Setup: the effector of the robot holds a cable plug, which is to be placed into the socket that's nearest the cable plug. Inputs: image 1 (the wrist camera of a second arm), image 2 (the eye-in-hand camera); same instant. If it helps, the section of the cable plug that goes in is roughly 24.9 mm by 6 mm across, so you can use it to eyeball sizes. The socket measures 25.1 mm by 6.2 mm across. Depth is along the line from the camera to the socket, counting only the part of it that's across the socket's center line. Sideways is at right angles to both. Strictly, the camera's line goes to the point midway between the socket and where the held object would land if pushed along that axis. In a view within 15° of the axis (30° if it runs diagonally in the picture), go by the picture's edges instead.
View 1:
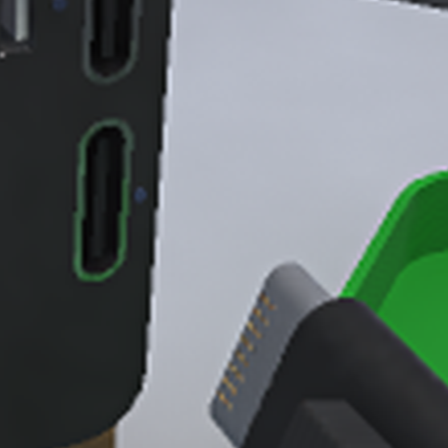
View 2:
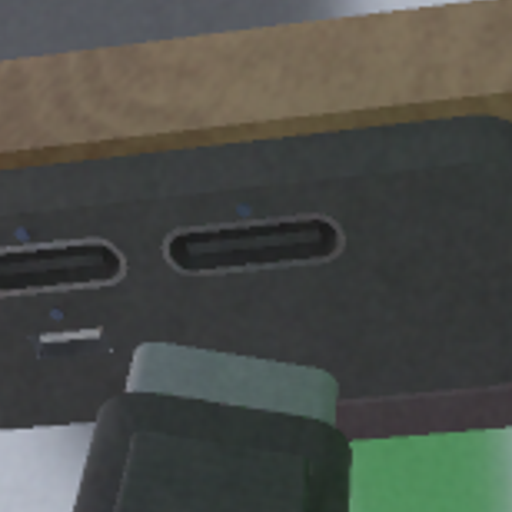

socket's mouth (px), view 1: [102, 202]
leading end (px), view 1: [255, 343]
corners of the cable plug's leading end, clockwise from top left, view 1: [272, 260], [310, 264], [238, 421], [202, 419]
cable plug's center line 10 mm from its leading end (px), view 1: [294, 387]
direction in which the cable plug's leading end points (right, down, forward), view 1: [-0.35, -0.49, 0.80]
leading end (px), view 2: [236, 372]
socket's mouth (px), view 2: [253, 245]
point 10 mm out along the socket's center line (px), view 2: [246, 286]
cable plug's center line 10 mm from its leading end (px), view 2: [228, 429]
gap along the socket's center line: 35 mm
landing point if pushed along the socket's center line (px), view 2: [263, 214]
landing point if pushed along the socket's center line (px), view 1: [131, 210]
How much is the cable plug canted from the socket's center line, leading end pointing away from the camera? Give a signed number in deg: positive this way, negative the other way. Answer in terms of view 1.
1
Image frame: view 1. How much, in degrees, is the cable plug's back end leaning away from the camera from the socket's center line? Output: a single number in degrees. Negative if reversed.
-1
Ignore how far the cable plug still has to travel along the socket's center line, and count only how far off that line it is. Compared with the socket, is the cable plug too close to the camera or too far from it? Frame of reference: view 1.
Too far
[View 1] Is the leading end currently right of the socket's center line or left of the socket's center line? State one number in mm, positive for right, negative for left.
2
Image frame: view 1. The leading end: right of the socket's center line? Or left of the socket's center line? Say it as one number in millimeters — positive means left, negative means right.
-2
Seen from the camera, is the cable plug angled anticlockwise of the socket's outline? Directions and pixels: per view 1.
No
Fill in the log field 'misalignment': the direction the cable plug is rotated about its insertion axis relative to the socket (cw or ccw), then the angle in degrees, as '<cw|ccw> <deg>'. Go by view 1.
cw 19
